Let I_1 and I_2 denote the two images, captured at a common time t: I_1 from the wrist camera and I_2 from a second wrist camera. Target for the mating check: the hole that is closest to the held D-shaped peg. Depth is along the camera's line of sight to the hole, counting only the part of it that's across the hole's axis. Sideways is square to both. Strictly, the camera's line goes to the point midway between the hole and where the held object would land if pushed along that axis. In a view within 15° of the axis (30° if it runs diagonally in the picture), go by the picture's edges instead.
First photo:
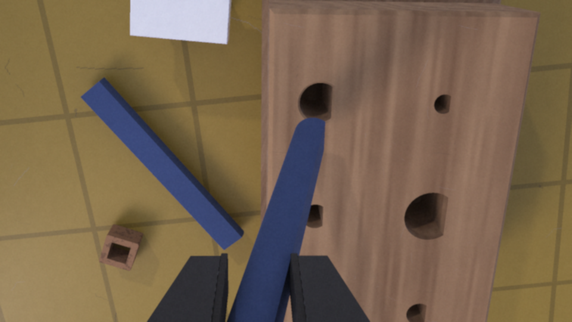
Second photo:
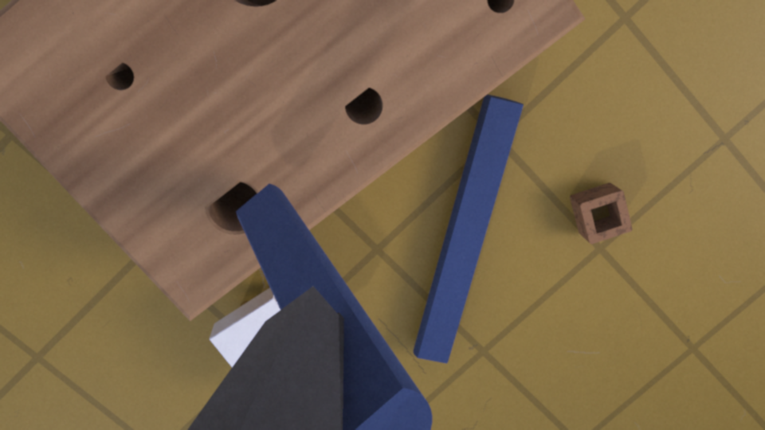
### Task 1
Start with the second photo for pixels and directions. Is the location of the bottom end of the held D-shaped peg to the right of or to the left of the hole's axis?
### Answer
Right
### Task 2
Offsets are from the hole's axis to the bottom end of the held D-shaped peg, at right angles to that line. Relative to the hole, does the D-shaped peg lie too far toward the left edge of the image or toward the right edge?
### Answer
It lies too far toward the right edge.
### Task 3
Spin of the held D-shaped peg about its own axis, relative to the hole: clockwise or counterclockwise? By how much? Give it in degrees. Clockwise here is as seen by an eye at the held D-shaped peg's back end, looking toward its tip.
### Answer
0 deg
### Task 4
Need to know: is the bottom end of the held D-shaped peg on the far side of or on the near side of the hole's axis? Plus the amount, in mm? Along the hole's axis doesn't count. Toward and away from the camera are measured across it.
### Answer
5.8 mm to the near side
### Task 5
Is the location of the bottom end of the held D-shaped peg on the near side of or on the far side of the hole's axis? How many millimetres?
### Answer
5.8 mm to the near side
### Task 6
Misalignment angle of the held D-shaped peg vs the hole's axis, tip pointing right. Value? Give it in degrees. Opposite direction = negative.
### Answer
-15
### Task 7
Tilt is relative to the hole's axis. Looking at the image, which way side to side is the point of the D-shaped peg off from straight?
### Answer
Left
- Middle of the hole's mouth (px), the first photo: [319, 103]
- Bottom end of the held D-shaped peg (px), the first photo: [313, 135]
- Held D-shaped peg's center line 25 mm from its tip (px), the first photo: [303, 172]
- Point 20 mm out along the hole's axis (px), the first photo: [326, 118]
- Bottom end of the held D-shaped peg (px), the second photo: [262, 207]
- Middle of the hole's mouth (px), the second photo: [234, 207]
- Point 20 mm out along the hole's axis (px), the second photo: [224, 229]
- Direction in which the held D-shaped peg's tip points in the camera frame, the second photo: [-0.32, -0.32, 0.89]
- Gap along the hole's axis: 11.0 mm
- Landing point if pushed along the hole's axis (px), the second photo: [265, 196]
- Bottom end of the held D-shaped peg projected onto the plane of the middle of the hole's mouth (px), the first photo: [310, 125]
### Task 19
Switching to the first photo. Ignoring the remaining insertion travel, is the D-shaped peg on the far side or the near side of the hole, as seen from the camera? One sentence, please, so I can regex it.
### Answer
It is on the far side.
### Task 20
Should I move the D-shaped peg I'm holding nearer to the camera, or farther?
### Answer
I should move it nearer.
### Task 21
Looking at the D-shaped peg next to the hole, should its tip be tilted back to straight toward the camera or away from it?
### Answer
Its tip should be tilted back away from the camera.
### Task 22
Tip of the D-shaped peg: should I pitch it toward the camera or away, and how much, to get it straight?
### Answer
Away, 5°
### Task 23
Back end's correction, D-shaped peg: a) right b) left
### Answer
a
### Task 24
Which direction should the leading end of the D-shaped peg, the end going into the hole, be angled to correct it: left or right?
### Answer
left
